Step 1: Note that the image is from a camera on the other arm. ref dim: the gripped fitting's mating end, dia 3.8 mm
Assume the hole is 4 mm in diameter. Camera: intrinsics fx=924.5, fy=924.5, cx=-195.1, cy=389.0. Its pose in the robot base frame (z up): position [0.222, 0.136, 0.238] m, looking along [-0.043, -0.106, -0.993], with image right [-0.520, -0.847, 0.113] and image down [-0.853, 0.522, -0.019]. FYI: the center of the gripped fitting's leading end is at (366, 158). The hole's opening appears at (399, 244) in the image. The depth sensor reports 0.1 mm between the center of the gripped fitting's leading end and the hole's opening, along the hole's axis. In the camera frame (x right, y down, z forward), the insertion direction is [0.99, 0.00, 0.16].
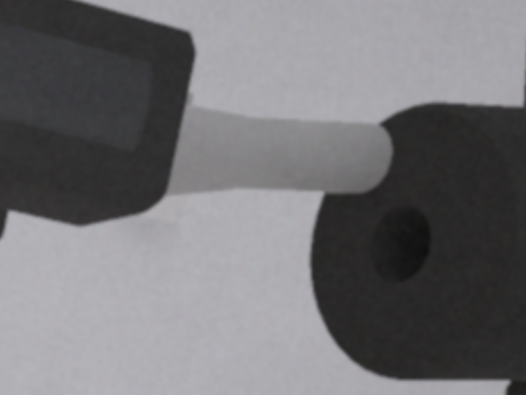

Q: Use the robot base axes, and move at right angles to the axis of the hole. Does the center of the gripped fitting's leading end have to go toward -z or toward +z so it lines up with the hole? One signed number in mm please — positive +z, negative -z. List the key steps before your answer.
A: Move toward the bottom of the picture ≈ 4.5 mm, along [-0.82, 0.51, -0.24]
Move away from the viewer ≈ -3.3 mm, along [0.23, -0.09, -0.97]
z: 4.5 × -0.24 + -3.3 × -0.97 = 2.1 mm
So: 2.1
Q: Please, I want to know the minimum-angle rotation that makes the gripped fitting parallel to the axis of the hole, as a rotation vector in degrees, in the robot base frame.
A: [0, 0, 0]
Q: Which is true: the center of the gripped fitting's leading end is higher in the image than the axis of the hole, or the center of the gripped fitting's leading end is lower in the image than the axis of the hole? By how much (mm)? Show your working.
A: Tip at (366, 158), hole at (399, 244)
Gap along the axis ≈ 0.1 mm
Pushed straight in, it lands at (368, 158)
Its miss has a component of 85.3 px toward the top of the picture
Scale that way ≈ 19.05 px/mm
Offset = 85.3 / 19.05 = 4.5 mm
So: 4.5 mm higher
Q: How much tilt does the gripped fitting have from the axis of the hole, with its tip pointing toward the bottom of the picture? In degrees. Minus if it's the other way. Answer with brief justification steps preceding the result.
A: Tip at (366, 158)
10 mm back along its center line: (200, 151)
If it were straight, that would be at (200, 151)
The difference has a component of 0.4 px toward the bottom of the picture
At about 19.35 px/mm, that's 0.4 / 19.35 = 0.0 mm
Its rear end leans asin(0.0 / 10) = 0° that way
So: 0
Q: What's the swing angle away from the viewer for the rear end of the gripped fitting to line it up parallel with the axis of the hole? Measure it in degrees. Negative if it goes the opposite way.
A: 0
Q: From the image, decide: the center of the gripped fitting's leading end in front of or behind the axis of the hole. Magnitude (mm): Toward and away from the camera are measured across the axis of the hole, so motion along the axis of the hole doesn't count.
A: 3.3 mm behind
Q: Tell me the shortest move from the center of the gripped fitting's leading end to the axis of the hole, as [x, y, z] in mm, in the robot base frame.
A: [-4.4, 2.6, 2.1]
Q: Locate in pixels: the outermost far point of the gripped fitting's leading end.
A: (342, 158)
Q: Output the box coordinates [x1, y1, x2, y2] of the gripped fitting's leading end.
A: [341, 123, 393, 193]
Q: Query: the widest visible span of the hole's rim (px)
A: 78
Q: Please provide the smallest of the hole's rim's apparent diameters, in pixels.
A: 58
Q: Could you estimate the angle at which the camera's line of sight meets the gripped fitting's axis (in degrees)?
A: 51
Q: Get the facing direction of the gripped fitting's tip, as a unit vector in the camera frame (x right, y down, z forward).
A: [0.99, 0.00, 0.16]
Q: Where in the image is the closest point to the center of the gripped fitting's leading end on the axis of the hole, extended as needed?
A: (397, 244)
